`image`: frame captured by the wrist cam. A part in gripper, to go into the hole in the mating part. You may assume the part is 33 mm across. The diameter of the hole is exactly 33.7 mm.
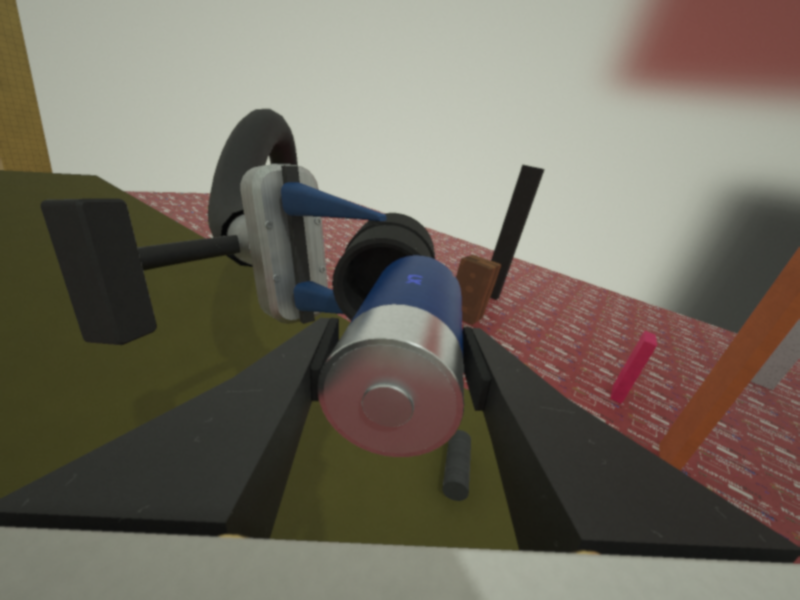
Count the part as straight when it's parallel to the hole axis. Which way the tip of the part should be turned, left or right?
It should be turned to the left.
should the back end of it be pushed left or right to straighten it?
right
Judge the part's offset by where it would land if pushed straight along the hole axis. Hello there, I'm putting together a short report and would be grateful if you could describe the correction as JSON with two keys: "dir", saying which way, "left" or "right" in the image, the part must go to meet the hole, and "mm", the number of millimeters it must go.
{"dir": "left", "mm": 14.3}
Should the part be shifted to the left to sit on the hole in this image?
Yes
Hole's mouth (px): (382, 288)
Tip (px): (417, 296)
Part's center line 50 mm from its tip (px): (396, 373)
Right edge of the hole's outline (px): (423, 295)
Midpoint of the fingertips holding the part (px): (399, 336)
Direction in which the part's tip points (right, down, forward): [0.16, -0.39, 0.91]
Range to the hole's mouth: 13.6 cm
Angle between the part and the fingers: 9°
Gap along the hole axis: 7.0 mm
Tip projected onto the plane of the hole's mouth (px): (418, 289)
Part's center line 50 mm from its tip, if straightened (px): (413, 375)
